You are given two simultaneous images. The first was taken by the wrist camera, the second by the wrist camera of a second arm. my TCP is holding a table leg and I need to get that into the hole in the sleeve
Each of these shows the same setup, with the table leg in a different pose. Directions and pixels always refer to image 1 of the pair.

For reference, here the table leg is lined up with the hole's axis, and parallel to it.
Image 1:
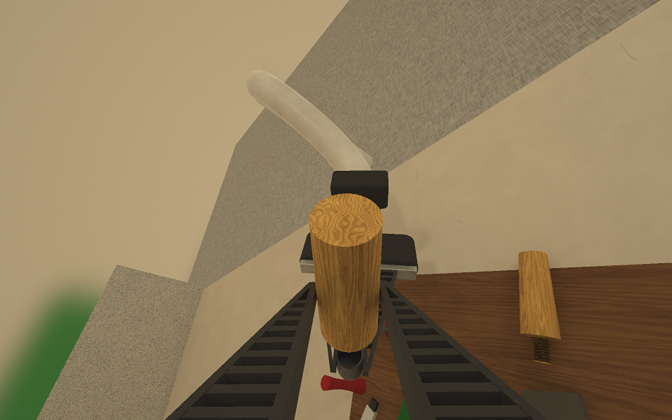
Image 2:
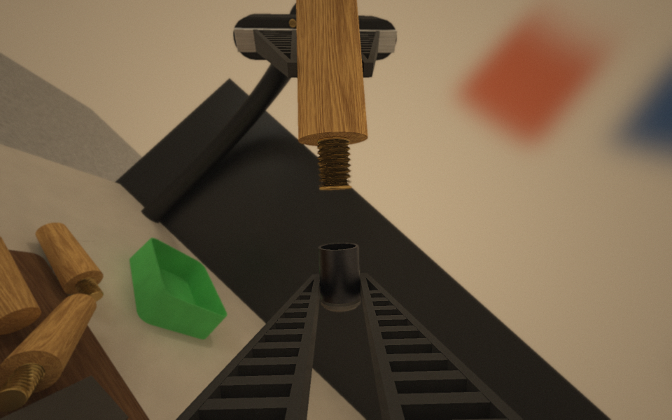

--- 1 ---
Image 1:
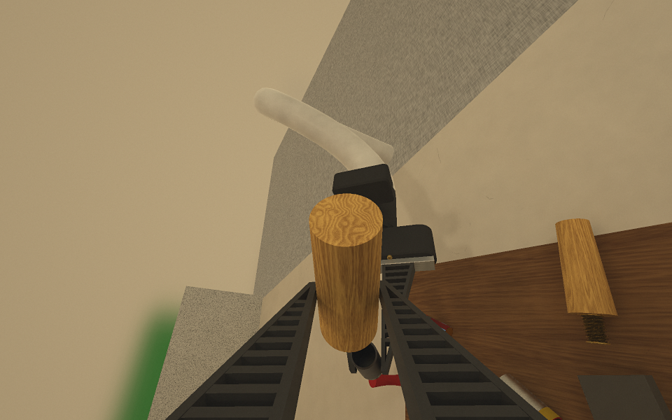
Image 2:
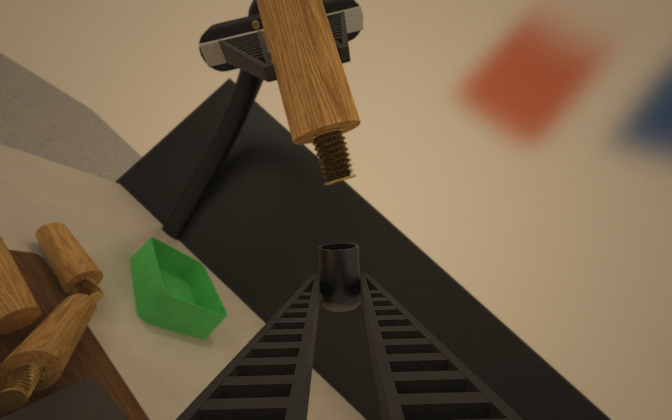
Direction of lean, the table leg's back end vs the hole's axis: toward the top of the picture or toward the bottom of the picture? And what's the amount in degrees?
Up, 0.9 degrees
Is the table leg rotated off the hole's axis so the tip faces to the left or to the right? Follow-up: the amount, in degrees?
Left, 13.6 degrees

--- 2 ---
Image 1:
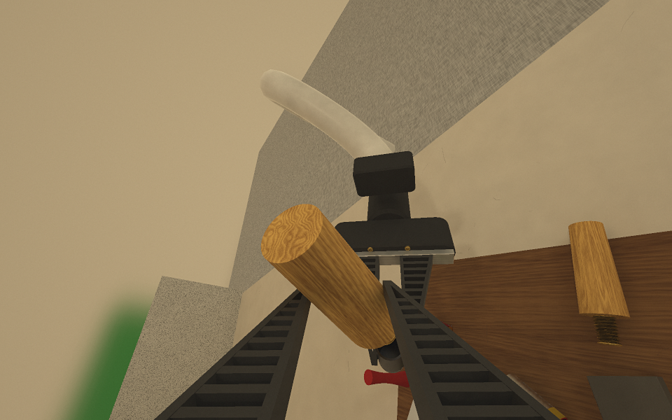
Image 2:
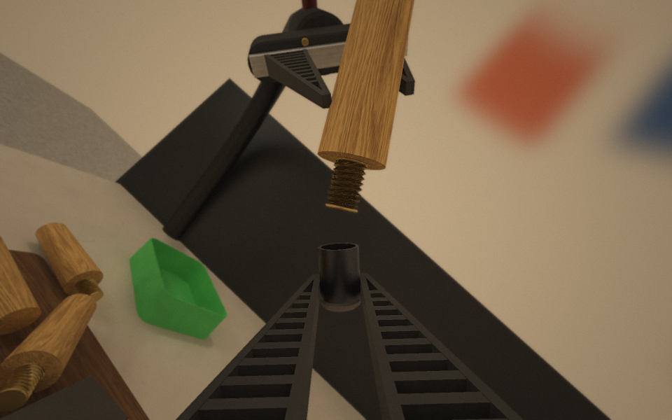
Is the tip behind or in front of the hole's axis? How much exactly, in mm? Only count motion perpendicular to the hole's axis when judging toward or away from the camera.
Behind, 1.6 mm
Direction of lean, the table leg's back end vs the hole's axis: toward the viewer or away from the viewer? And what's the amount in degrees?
Toward, 1.0 degrees
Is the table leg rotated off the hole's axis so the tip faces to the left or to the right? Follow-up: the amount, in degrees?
Right, 15.0 degrees

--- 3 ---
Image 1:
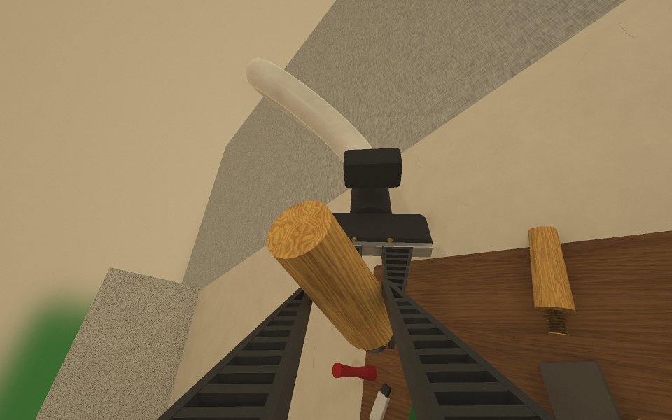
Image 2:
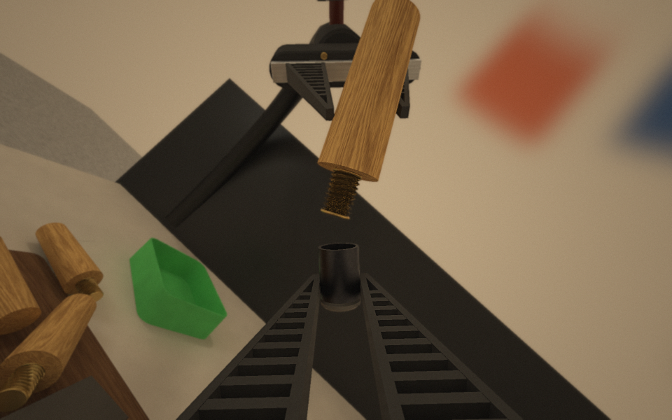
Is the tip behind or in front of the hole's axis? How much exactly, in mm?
In front, 10.7 mm
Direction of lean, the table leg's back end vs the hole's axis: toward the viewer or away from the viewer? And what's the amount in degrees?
Toward, 6.2 degrees
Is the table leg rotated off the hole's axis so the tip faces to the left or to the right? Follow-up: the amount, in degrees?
Right, 18.7 degrees

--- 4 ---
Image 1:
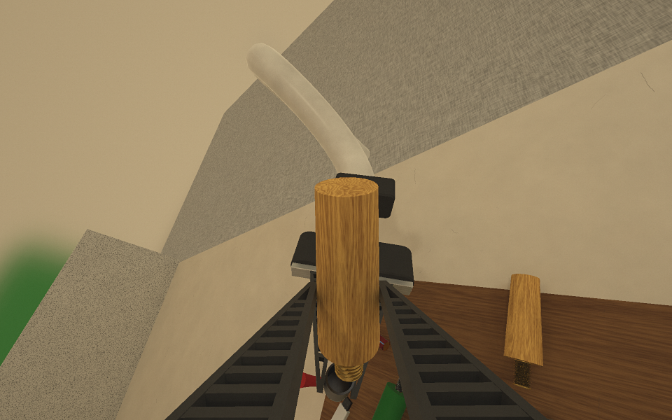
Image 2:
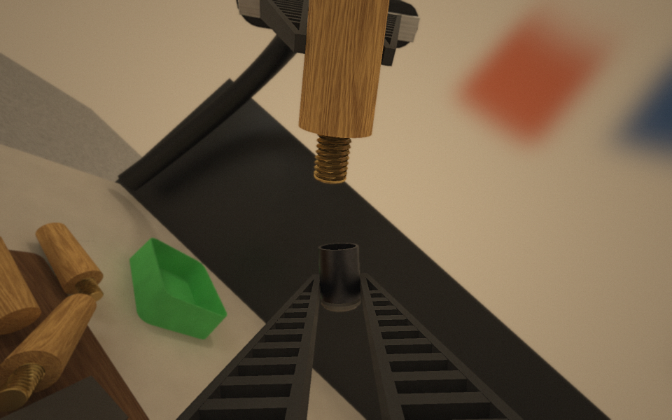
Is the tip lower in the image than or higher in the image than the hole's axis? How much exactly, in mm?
Lower, 2.4 mm
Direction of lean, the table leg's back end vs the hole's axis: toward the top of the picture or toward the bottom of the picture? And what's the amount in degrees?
Up, 25.2 degrees
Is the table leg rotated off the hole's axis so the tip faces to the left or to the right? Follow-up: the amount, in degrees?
Right, 5.5 degrees

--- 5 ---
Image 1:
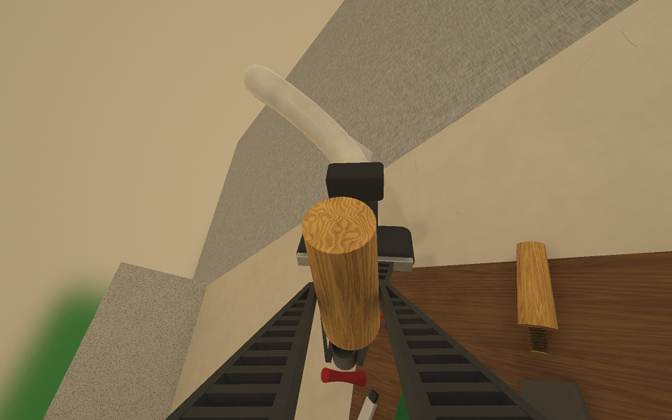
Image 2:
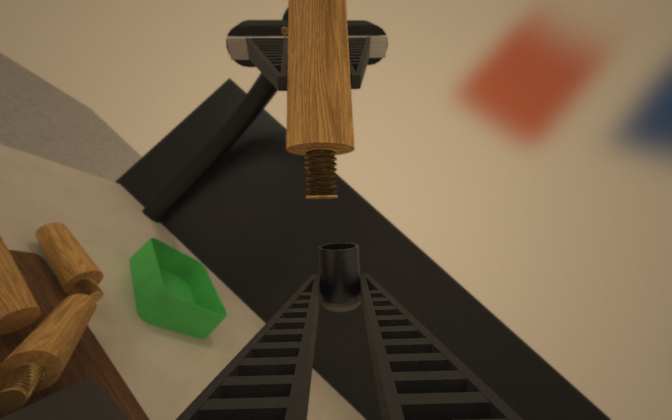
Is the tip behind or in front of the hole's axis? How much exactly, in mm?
In front, 3.3 mm
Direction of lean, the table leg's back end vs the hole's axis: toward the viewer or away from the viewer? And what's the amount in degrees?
Toward, 1.4 degrees
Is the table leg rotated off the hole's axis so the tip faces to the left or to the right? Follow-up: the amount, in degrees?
Right, 1.8 degrees
